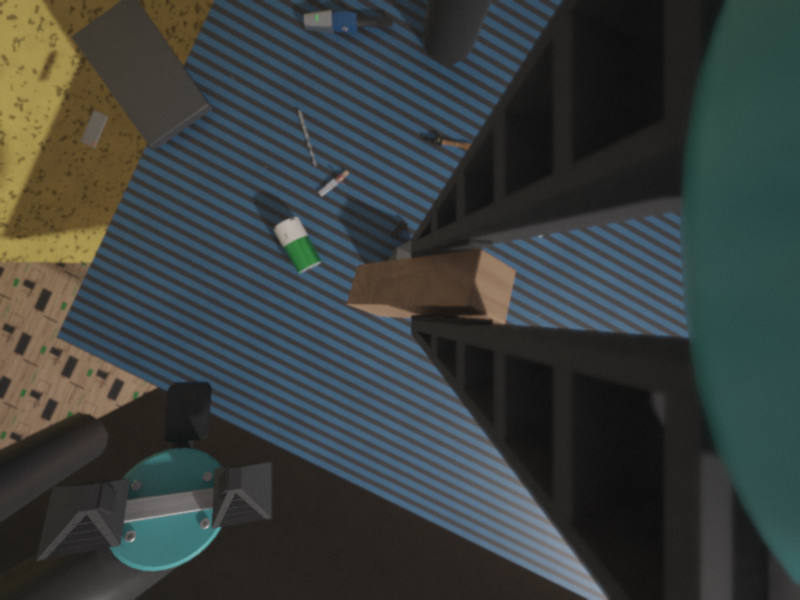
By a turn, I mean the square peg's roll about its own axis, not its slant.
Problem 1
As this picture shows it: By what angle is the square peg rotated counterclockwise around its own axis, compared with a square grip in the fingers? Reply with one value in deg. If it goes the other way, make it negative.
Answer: -18
